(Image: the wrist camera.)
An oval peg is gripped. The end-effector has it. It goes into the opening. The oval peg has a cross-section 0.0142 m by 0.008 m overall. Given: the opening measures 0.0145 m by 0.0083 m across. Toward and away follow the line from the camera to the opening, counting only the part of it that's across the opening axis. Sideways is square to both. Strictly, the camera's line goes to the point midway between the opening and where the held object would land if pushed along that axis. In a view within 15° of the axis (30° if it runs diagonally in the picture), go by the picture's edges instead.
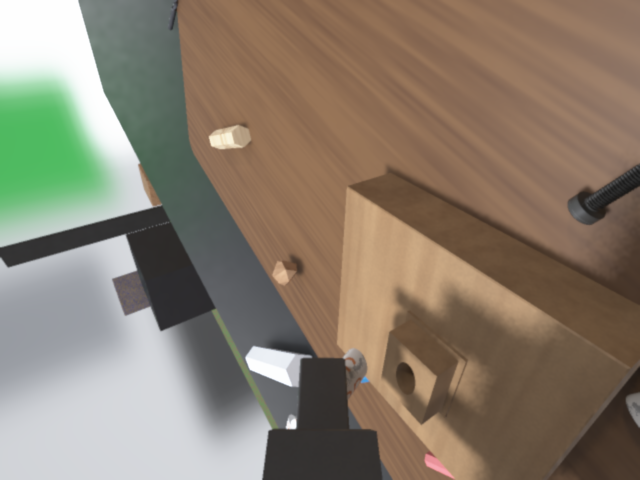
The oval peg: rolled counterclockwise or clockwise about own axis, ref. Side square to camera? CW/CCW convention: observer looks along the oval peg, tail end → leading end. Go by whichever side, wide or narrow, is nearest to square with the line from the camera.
Counterclockwise
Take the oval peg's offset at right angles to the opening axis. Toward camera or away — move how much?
2 mm toward the camera.
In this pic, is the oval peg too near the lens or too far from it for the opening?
Too far
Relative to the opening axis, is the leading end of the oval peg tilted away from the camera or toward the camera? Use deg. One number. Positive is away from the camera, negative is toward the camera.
8
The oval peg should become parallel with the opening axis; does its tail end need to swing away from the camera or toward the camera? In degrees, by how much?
Away, 8 deg
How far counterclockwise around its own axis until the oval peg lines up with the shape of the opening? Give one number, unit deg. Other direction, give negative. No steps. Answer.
-2
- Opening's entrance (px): [405, 378]
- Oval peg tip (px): [356, 363]
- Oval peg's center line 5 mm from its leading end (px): [348, 374]
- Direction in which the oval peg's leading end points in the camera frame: [0.59, -0.47, 0.66]
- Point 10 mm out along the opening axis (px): [382, 394]
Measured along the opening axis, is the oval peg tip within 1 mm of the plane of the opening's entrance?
No
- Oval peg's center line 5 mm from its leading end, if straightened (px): [344, 370]
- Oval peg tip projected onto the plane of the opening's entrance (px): [382, 348]
